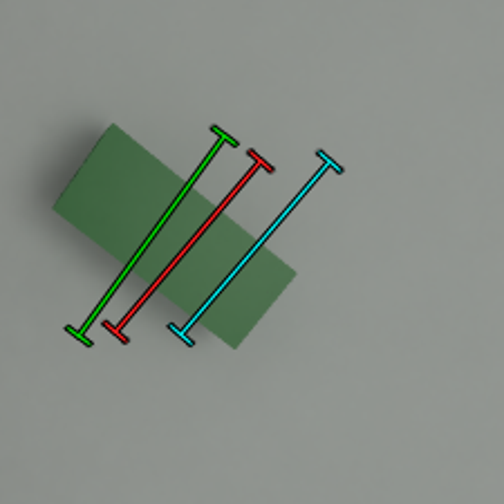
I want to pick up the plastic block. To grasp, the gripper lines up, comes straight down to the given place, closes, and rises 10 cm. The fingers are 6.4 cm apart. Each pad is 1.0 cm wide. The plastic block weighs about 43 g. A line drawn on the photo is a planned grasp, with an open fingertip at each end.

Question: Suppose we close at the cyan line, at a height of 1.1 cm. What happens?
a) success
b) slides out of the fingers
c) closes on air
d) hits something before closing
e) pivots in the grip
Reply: a
